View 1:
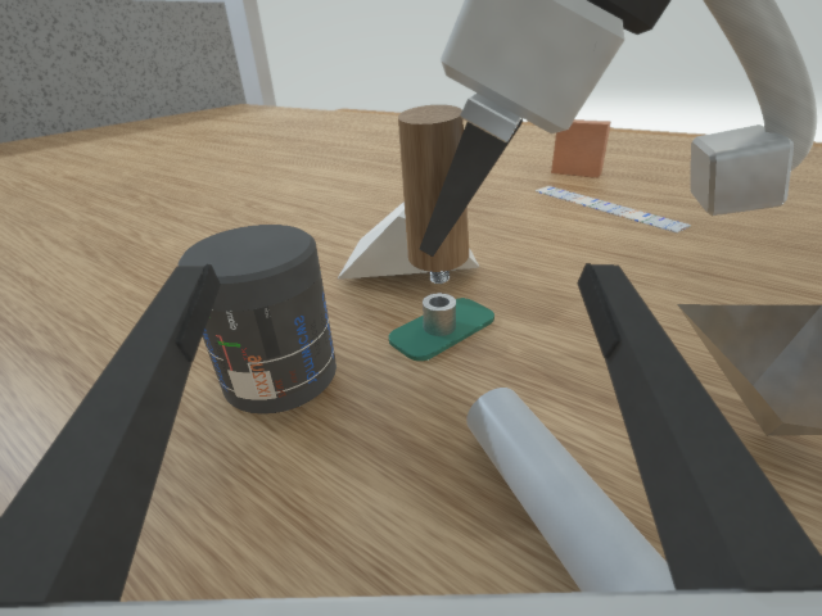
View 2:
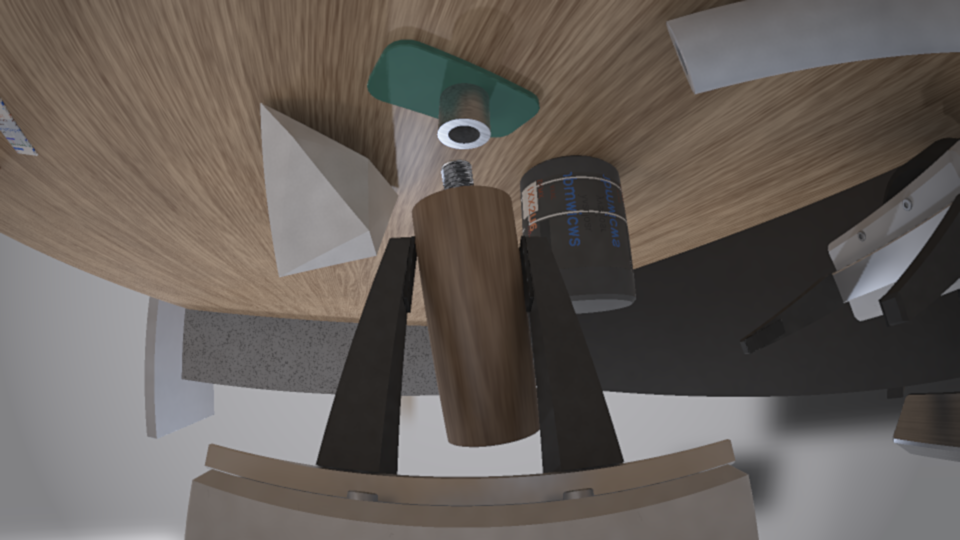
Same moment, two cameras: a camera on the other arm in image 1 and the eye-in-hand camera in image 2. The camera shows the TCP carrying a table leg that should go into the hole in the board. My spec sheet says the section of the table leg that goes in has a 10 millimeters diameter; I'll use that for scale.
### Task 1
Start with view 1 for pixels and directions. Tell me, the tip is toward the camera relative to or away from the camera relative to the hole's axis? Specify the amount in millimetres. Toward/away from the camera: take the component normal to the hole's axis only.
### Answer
2 mm away
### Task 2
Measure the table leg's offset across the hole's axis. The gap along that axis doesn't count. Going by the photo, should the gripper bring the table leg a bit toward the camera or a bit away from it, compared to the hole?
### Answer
A bit toward the camera, 2 mm.
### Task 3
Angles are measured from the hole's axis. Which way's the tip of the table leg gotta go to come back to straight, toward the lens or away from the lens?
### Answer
Toward
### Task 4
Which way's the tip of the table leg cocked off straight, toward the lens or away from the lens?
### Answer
Away
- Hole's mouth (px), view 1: [439, 301]
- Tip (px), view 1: [440, 278]
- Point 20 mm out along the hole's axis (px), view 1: [439, 268]
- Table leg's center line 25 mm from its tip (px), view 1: [437, 237]
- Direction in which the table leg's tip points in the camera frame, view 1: [0.09, 0.77, 0.63]
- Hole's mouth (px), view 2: [464, 134]
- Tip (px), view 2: [456, 166]
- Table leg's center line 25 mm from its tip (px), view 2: [466, 239]
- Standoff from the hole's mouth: 12 mm
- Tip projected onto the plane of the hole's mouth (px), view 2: [456, 135]
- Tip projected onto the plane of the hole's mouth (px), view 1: [440, 299]
